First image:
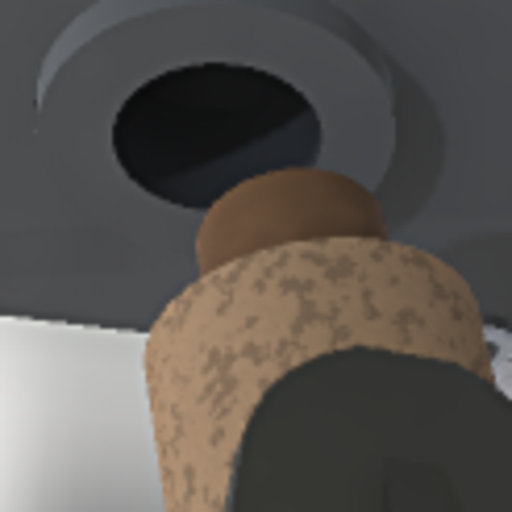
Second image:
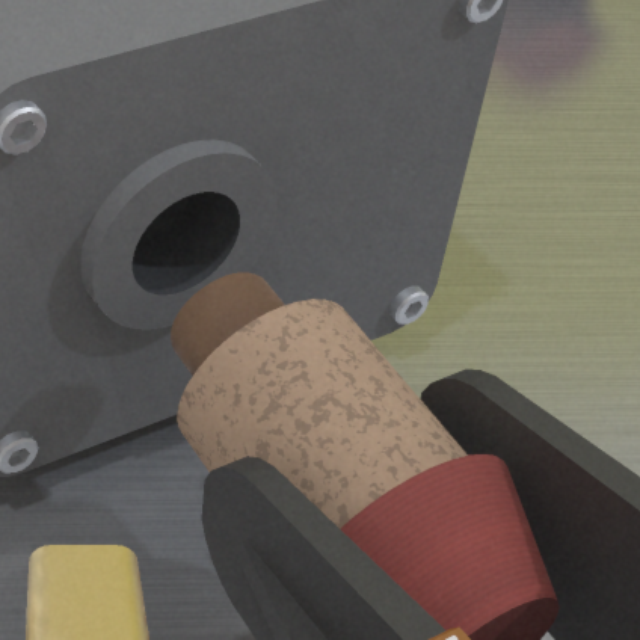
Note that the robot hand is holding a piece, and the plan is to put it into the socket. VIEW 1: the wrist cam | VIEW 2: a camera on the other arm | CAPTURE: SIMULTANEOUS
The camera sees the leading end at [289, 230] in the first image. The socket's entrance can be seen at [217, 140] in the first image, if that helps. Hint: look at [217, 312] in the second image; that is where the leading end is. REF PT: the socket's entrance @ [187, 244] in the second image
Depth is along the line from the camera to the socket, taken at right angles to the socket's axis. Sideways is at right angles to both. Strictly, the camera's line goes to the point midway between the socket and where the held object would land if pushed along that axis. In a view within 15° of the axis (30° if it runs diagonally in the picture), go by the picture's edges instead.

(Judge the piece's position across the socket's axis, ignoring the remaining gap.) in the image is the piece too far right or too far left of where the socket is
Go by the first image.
too far right

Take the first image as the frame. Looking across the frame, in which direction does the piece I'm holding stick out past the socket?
To the right.

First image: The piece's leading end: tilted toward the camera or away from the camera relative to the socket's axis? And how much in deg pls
Toward, 1 degree

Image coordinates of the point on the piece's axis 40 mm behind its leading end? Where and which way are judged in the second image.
[421, 576]

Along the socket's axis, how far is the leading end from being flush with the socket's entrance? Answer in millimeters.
7.6 mm

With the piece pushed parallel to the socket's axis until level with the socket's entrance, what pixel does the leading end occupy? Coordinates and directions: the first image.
[284, 149]

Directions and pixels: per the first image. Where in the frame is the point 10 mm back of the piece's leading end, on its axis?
[312, 343]

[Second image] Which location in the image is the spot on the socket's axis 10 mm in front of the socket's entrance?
[232, 294]

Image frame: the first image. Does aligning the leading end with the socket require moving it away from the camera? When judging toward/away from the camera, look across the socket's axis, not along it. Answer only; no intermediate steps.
No

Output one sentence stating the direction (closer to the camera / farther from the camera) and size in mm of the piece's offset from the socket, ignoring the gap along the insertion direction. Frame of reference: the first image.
The piece is 1.2 mm farther from the camera.

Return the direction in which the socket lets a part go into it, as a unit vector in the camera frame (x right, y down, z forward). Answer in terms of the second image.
[-0.48, -0.57, 0.67]

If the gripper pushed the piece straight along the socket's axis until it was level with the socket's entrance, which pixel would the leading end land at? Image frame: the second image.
[184, 275]

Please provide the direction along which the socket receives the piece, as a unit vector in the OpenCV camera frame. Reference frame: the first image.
[-0.07, -0.89, 0.45]

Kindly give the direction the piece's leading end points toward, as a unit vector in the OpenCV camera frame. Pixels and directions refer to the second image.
[-0.47, -0.65, 0.59]

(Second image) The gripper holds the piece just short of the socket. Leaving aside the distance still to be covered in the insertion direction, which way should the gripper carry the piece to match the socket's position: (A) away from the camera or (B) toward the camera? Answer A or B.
B

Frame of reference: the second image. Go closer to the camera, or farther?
Closer.
